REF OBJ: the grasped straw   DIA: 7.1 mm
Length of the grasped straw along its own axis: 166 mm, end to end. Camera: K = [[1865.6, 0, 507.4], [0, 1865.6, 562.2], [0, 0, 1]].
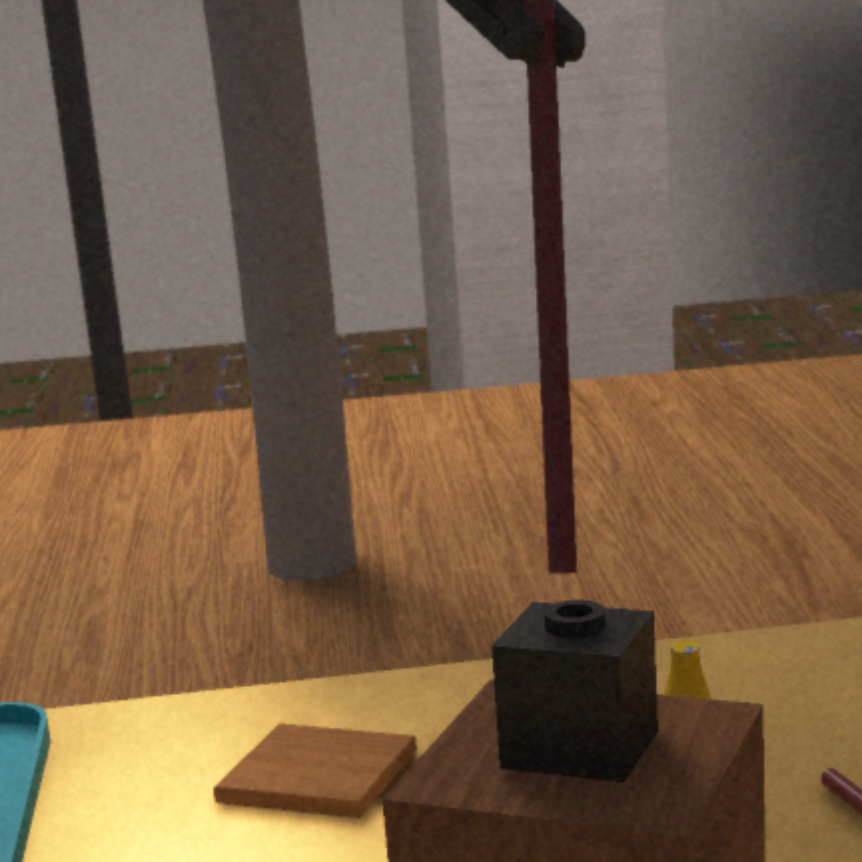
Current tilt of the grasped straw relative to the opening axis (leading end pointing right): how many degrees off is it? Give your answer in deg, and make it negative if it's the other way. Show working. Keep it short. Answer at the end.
Leading end at (562, 572)
50 mm back along its center line: (554, 366)
If it were straight, that would be at (552, 372)
The difference has a component of 2.4 px right
At about 4.2 px/mm, that's 2.4 / 4.2 = 0.6 mm
Its top leans asin(0.6 / 50) = 1° that way, so its leading end points left
Answer: -1

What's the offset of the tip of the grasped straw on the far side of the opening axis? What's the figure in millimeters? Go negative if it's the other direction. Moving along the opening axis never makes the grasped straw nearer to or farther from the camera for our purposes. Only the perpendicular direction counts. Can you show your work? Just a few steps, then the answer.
Leading end at (562, 572), opening at (574, 610)
Gap along the axis ≈ 19.8 mm
Pushed straight in, it lands at (566, 647)
Its miss has a component of 35.7 px toward the camera
Scale that way ≈ 1.48 px/mm
Offset = 35.7 / 1.48 = 24.1 mm
Answer: -24.1

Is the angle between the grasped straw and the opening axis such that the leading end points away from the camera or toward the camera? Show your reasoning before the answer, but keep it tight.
If it were straight, the grasped straw would be seen about 70° from end-on
It's seen about 83° from end-on
Its top leans 83 - 70 = 13° away from the camera, so its leading end points toward the camera
Answer: Toward

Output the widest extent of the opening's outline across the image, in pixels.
37 px

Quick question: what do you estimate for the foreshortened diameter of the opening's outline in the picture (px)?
14 px

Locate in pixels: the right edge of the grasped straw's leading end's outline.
(577, 571)

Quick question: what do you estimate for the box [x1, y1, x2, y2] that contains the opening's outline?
[555, 604, 592, 617]

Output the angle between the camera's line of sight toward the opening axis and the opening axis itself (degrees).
69 deg

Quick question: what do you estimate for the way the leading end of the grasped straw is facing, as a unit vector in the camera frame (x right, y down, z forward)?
[0.04, 0.99, 0.12]
